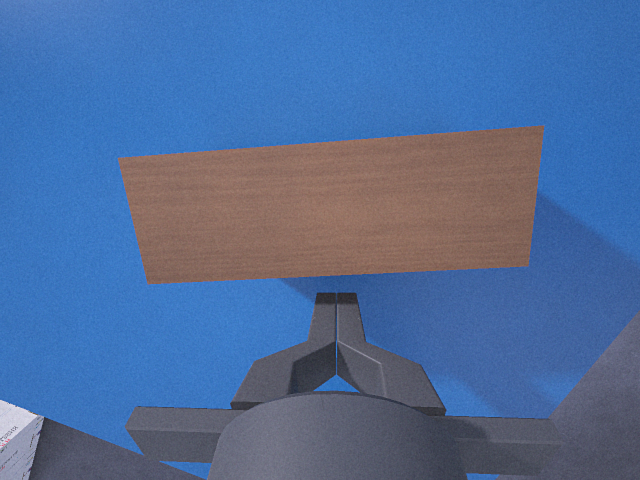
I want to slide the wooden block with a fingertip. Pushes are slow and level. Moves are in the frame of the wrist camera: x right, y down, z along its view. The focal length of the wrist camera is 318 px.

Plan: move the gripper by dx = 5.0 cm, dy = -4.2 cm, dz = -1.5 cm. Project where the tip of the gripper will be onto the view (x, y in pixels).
(485, 197)

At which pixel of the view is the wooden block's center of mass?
(328, 197)

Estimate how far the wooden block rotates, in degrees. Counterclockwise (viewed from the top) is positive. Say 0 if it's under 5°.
19
